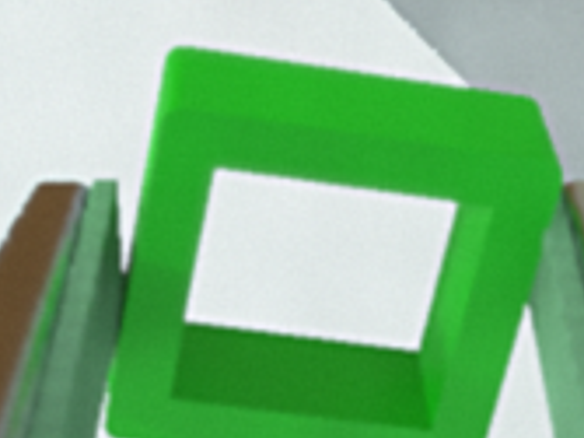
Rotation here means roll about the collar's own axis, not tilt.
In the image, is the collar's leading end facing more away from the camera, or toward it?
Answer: Away
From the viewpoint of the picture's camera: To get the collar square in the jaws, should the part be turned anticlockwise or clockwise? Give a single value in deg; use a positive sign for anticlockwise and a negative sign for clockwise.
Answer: 11
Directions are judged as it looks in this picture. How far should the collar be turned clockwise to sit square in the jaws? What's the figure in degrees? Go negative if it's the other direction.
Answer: -11
